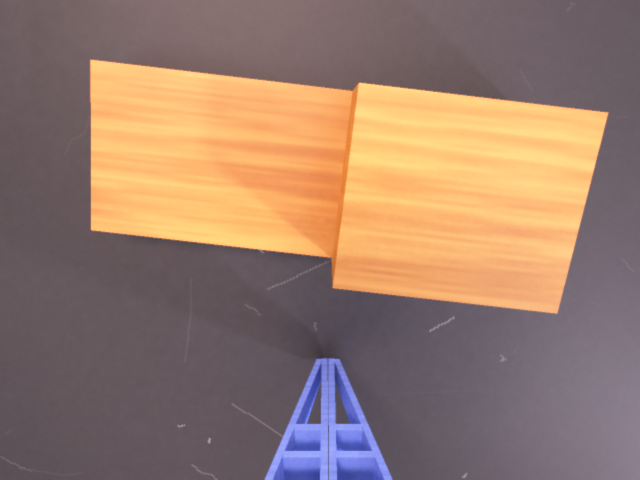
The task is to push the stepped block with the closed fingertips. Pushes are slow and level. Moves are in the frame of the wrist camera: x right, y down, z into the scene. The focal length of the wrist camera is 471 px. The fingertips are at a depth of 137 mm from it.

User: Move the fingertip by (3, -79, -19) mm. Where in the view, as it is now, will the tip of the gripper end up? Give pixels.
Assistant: (341, 72)

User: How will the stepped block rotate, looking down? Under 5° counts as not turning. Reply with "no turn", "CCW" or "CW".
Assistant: CW

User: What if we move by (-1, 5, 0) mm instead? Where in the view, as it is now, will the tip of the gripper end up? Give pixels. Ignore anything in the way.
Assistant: (325, 384)
